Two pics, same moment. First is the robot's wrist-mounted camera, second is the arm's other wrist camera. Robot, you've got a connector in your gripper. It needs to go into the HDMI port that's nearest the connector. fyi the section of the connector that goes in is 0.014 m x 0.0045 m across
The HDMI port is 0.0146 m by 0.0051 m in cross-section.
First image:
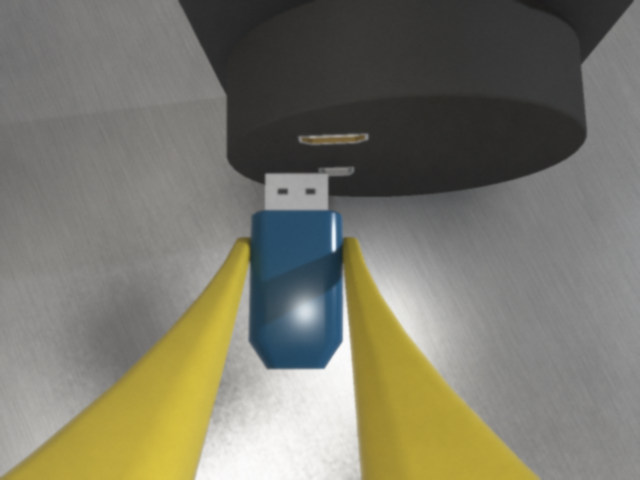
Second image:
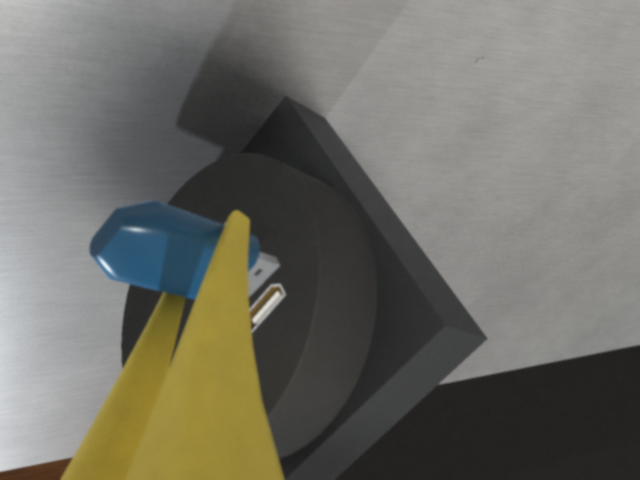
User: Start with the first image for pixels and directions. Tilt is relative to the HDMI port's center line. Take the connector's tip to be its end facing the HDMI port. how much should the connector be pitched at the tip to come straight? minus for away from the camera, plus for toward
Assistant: +2°
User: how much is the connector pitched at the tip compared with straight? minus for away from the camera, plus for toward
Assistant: -2°
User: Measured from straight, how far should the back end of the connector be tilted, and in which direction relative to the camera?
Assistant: 2°, away from the camera
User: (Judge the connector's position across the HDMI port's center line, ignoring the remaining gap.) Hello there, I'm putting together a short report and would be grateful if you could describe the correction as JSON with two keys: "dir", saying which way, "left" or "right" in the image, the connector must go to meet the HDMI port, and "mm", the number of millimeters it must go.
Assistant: {"dir": "right", "mm": 9}
